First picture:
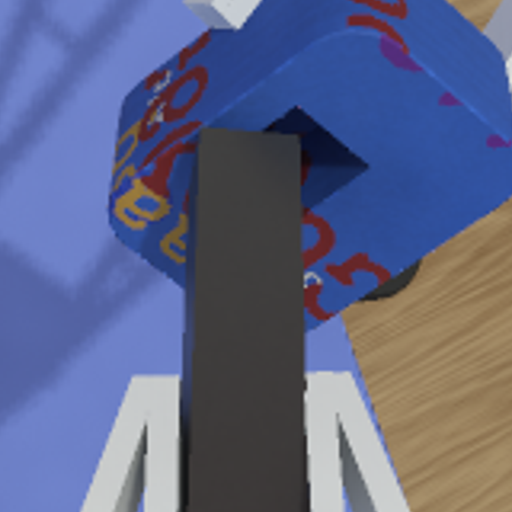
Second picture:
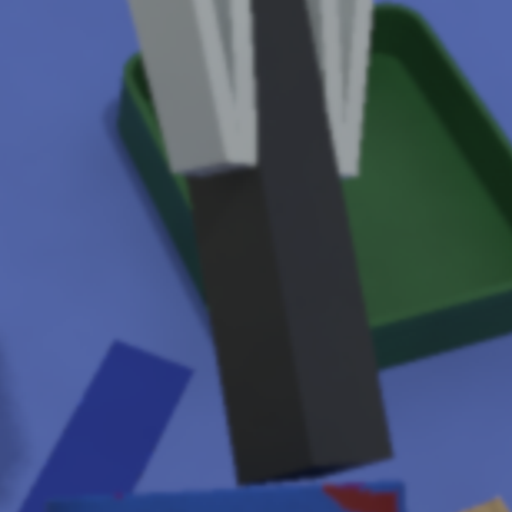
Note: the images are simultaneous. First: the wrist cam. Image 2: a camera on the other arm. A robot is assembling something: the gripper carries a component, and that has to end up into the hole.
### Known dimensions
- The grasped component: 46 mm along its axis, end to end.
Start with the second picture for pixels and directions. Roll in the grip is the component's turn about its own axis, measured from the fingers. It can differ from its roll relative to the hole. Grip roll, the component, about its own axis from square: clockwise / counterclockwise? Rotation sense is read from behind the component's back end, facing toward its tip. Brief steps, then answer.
Across its tip, its midline runs from (274, 476) to (355, 469)
Square in the fingers, that would run from (280, 475) to (349, 470)
So it's rolled about 8° clockwise
Answer: Clockwise
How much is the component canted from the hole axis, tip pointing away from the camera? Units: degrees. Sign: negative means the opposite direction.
-5
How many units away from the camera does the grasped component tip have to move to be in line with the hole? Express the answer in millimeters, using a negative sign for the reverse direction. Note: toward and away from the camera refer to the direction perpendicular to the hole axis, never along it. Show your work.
The second picture: tip at (315, 472), hole at (268, 487)
The first picture: tip at (243, 163), hole at (293, 166)
Let g be the gap along the axis, d the offset away from the second picture's camera, and s the offset to the right in the second picture
s ≈ 4.2 mm
In the second picture it looks 1.0 mm out along the axis: 1.0 g = 1.0
In the first picture it looks -5.1 mm across the axis (right is positive): -0.79 d - 0.62 s = -5.1
Solving: g = 1.0 mm, d = 3.2 mm
Answer: -3.2
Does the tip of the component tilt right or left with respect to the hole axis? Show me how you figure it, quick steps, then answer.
Tip at (315, 472)
20 mm back along its center line: (276, 253)
If it were straight, that would be at (303, 247)
The difference has a component of 27.0 px left
At about 10.98 px/mm, that's 27.0 / 10.98 = 2.5 mm
Its back end leans asin(2.5 / 20) = 7° that way, so its tip points right
Answer: Right
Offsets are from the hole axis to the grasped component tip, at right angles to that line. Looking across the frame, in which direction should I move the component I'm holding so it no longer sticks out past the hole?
To the left.
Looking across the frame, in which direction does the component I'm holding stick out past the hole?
To the right.
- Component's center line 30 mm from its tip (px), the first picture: (241, 430)
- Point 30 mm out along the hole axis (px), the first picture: (294, 400)
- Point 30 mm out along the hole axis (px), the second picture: (251, 145)
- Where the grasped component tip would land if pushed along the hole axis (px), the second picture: (316, 485)
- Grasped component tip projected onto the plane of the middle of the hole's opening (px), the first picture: (243, 156)
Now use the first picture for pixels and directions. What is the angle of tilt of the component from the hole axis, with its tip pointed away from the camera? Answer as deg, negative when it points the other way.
-8
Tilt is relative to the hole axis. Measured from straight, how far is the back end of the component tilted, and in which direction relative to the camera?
8°, away from the camera
